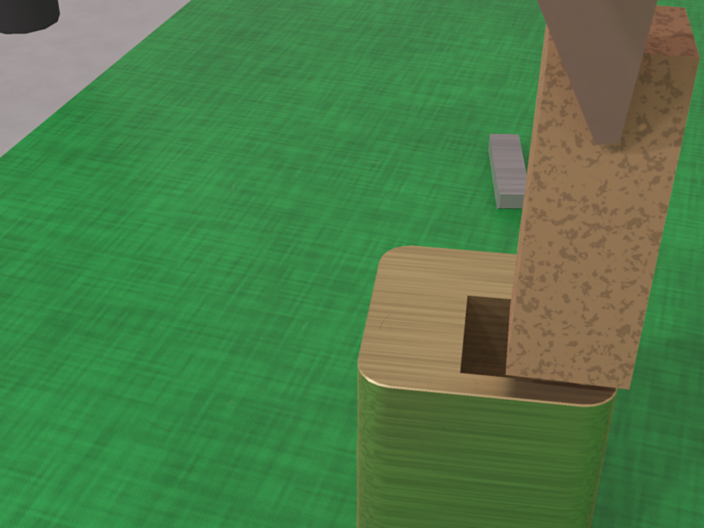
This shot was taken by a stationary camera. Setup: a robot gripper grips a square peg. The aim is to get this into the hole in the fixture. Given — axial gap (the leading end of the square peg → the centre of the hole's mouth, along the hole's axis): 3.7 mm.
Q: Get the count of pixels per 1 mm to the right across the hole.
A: 3.9
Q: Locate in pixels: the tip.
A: (566, 345)
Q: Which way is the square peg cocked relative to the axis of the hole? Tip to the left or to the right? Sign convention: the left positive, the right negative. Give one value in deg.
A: 1
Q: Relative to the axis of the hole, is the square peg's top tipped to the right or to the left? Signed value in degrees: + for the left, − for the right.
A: -1
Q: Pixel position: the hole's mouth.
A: (526, 338)
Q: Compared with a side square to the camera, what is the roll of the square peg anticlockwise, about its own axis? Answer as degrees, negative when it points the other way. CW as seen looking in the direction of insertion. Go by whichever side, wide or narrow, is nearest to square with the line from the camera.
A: 6
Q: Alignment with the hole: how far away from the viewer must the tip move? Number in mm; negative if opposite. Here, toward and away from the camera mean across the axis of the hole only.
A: 5.2
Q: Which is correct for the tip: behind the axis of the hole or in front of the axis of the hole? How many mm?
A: In front, 5.2 mm
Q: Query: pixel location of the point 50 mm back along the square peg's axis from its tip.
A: (595, 171)
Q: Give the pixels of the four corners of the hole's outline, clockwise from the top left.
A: (467, 295), (588, 305), (592, 385), (459, 373)
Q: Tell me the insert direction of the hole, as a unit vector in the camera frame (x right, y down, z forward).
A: [0.00, 0.82, 0.58]
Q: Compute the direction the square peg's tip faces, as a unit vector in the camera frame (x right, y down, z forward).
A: [-0.02, 0.84, 0.54]
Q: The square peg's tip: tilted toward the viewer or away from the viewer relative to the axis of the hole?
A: Toward
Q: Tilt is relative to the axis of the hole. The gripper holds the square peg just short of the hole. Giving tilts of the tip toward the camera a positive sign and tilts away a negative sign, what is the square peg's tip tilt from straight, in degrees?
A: +2°
